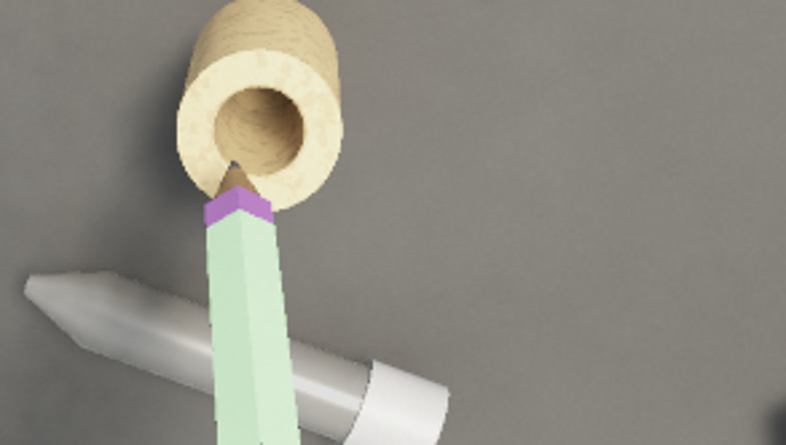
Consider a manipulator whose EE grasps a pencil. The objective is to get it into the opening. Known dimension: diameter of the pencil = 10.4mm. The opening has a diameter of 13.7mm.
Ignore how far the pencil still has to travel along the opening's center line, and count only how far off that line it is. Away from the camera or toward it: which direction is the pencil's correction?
Toward the camera.
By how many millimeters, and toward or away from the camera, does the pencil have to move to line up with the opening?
2 mm toward the camera.
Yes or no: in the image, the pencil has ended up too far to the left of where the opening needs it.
Yes
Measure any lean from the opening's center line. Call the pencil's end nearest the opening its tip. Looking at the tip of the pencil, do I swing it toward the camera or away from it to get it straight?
Away
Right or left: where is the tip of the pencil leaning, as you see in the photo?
left
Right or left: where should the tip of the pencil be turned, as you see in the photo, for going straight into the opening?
right
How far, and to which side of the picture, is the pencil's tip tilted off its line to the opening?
5° to the left
